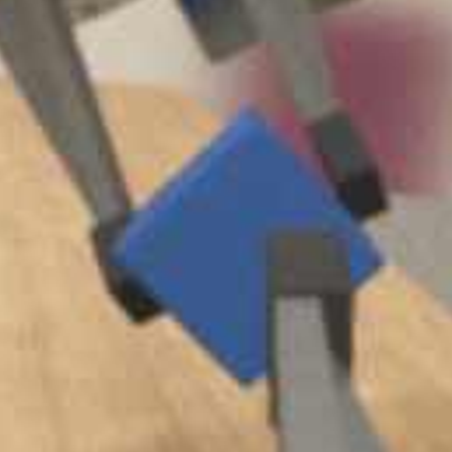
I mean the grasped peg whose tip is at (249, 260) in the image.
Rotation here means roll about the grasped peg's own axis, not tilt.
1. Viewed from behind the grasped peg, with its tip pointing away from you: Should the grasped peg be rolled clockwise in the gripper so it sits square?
no
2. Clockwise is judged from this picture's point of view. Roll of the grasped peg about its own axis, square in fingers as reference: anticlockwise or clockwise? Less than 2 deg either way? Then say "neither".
anticlockwise
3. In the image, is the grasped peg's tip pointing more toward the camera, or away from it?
toward
